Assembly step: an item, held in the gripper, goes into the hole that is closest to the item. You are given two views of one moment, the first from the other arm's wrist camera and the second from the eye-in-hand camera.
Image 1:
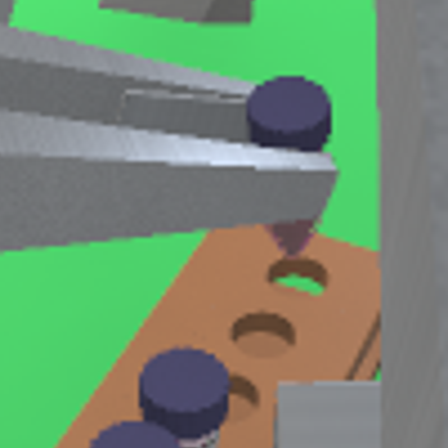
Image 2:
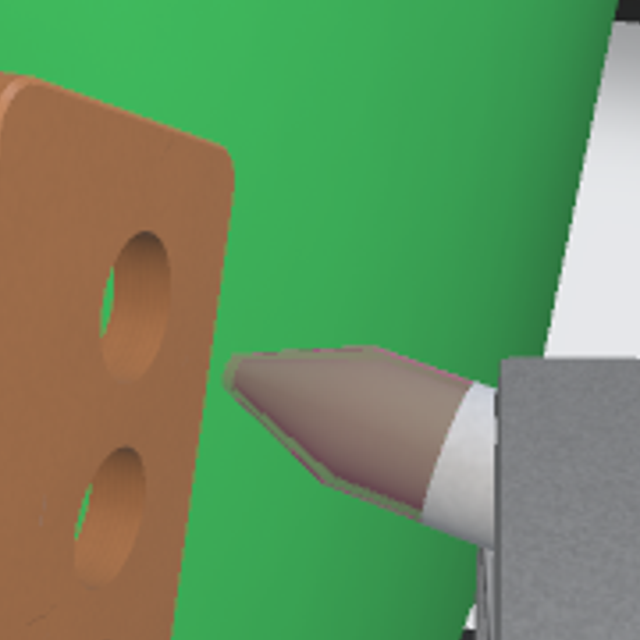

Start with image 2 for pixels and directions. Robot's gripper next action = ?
Swing the item's tail end 8 deg up in the image, pivoting on its tip. Shift the item 3.3 mm up in the image. Then slide it straight in.
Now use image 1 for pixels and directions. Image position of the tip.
(292, 253)
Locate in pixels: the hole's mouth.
(298, 277)
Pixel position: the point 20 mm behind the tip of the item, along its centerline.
(290, 178)
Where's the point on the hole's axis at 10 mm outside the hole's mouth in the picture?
(301, 238)
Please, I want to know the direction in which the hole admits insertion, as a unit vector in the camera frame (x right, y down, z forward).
[-0.01, 0.81, 0.59]
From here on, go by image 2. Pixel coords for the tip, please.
(230, 370)
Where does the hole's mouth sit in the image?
(138, 308)
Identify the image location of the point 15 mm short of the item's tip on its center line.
(407, 437)
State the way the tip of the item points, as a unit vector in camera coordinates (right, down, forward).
[-0.92, -0.35, 0.16]
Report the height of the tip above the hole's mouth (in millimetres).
8.5
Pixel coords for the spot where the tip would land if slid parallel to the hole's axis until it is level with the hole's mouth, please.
(130, 350)
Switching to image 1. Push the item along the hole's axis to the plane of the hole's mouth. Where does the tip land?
(289, 287)
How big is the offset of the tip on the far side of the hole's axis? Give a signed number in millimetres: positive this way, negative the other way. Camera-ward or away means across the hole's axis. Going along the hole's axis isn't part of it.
-3.0
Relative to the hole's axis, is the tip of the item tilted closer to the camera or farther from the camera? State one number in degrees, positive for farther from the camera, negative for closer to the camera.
8
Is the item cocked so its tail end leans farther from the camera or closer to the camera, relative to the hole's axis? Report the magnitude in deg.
8 deg closer
